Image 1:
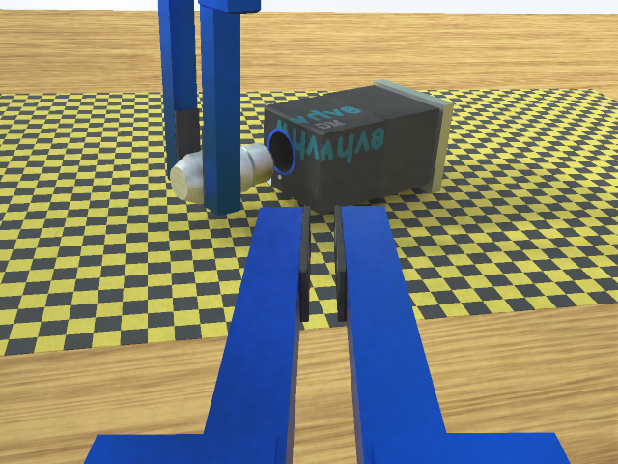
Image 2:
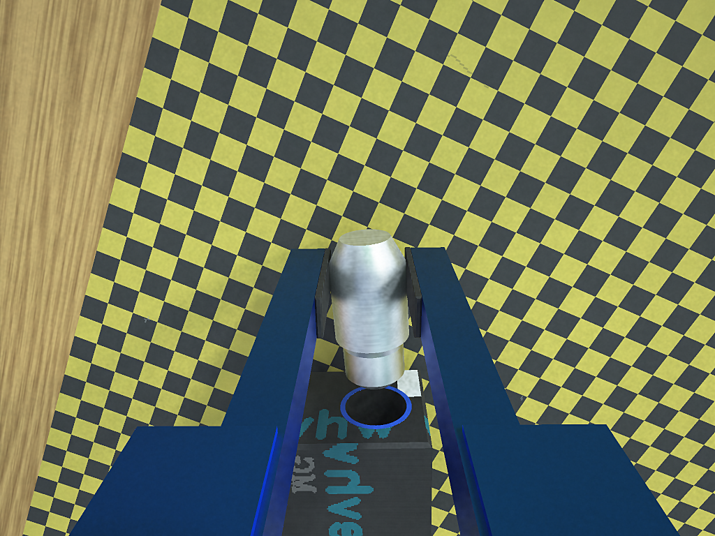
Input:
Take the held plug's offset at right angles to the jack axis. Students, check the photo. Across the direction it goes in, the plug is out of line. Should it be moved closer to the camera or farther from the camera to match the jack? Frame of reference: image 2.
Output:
Closer
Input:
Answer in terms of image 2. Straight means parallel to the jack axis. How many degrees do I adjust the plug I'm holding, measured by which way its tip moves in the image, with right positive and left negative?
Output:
-2°
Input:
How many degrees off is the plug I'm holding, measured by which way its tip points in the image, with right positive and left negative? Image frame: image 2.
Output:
2°
